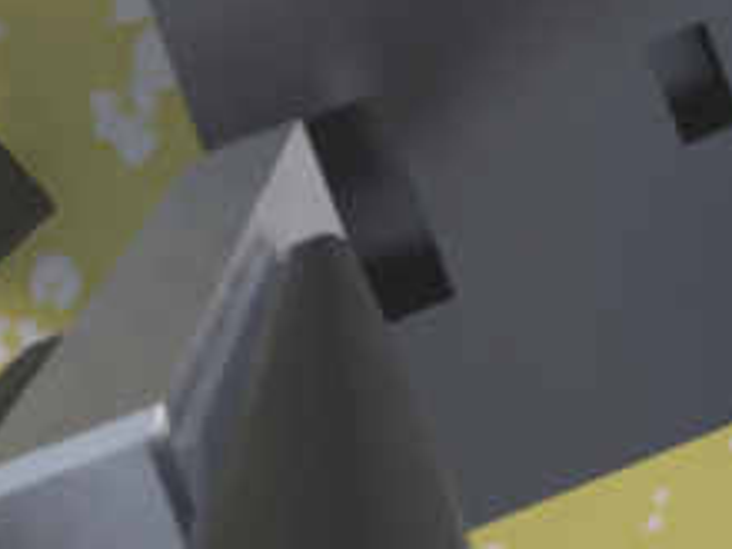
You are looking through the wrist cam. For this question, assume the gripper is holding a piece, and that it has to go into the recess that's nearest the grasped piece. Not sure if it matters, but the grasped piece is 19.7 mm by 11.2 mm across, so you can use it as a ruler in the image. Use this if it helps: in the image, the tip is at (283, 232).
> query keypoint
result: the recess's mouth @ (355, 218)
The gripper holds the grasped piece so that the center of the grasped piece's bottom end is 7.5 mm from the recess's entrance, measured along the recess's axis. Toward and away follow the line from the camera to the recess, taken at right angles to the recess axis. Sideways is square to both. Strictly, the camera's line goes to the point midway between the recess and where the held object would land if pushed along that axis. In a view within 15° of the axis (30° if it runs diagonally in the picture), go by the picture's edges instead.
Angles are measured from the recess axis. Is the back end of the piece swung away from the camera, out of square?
Yes
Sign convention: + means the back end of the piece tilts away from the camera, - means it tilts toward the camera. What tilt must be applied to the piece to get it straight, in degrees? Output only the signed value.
-3
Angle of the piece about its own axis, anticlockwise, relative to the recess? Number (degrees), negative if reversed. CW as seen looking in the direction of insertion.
0
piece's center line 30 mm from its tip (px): (206, 424)
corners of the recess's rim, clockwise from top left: (255, 140), (378, 91), (456, 297), (332, 347)
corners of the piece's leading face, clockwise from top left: (204, 162), (295, 127), (362, 302), (271, 337)
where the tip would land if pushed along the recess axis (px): (295, 205)
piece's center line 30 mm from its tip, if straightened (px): (206, 395)
